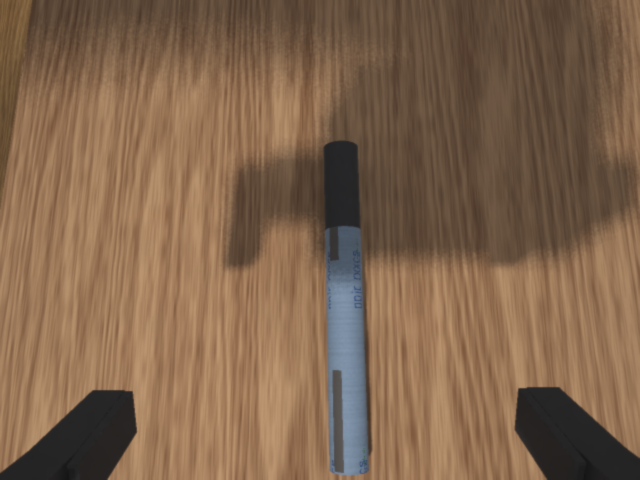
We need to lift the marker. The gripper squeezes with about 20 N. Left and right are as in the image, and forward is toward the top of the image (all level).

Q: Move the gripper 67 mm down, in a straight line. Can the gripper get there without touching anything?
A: Yes.

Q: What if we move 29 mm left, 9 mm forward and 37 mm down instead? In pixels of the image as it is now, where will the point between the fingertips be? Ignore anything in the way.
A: (240, 367)

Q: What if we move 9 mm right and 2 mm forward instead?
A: (359, 400)

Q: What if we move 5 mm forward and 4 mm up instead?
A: (325, 391)

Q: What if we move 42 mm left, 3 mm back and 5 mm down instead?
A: (171, 417)

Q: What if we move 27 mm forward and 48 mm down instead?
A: (324, 317)

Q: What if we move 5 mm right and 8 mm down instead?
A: (343, 406)

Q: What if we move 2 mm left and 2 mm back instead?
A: (315, 417)
